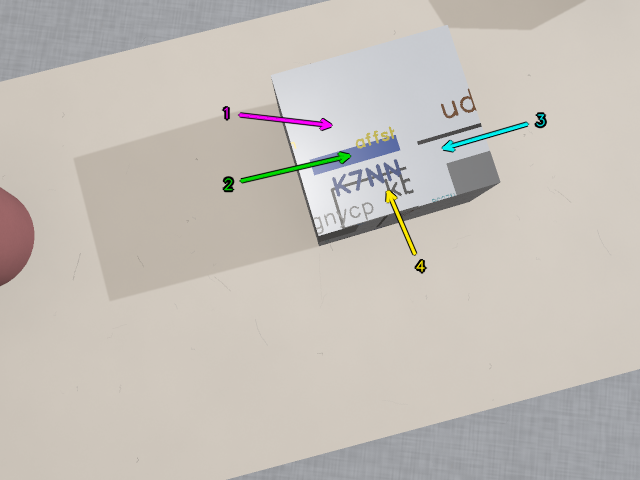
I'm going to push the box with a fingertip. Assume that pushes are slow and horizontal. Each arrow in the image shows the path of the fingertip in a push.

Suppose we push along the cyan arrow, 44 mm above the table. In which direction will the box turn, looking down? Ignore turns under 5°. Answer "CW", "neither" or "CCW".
CW
